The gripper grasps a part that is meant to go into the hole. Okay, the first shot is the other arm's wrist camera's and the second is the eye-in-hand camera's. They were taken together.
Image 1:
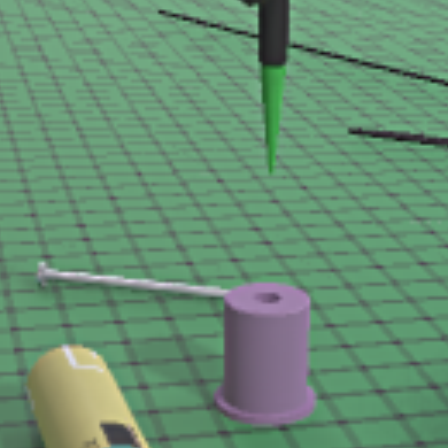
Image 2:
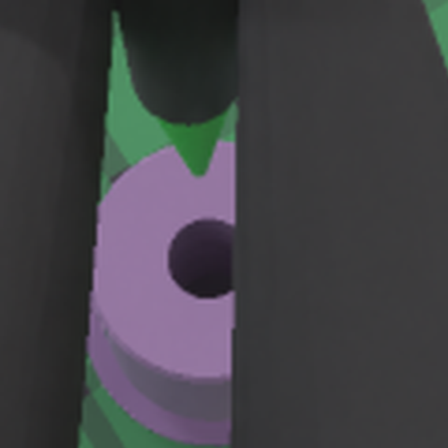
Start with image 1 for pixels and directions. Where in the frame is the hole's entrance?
[267, 297]

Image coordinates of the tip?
[271, 173]

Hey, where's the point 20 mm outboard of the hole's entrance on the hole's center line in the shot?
[269, 210]

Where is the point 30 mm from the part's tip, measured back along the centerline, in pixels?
[273, 31]

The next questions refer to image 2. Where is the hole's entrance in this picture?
[208, 258]

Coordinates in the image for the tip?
[198, 169]

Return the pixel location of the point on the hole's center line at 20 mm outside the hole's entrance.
[201, 201]

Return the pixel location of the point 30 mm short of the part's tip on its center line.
[183, 39]

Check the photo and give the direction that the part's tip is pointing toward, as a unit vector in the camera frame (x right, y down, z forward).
[0.00, 0.28, 0.96]

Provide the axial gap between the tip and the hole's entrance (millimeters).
28 mm

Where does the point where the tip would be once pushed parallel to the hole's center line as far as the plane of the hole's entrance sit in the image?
[208, 255]

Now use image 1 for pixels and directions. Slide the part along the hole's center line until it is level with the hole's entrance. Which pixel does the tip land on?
[268, 297]

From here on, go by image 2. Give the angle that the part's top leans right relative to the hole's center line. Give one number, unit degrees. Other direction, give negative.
0.0
